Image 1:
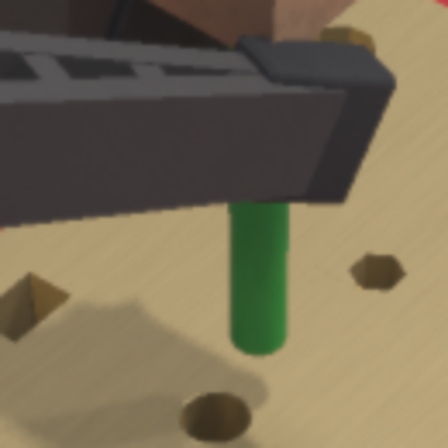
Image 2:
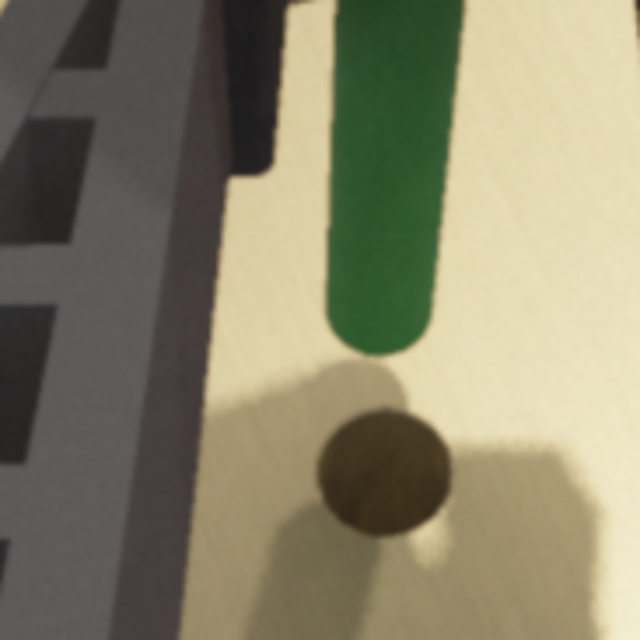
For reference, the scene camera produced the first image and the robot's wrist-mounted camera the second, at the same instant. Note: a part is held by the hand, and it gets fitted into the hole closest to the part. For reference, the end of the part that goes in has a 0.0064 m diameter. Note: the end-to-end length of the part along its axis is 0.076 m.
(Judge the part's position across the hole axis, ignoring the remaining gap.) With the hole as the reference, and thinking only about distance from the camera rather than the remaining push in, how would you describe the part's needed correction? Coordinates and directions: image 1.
Closer to the camera
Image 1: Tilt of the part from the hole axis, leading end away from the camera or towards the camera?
Away
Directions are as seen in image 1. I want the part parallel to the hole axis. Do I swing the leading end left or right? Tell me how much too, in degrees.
1° right
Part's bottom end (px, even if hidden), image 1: [258, 339]
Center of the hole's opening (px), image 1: [215, 416]
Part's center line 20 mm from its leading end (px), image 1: [258, 208]
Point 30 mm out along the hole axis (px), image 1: [205, 212]
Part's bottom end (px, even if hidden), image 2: [378, 313]
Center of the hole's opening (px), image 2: [384, 471]
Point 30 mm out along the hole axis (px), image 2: [364, 226]
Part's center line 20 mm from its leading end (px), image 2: [390, 139]
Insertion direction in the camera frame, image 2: [0.05, 0.58, 0.81]
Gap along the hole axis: 8.9 mm
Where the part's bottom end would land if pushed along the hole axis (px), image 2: [383, 381]
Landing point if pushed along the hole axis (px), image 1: [260, 397]
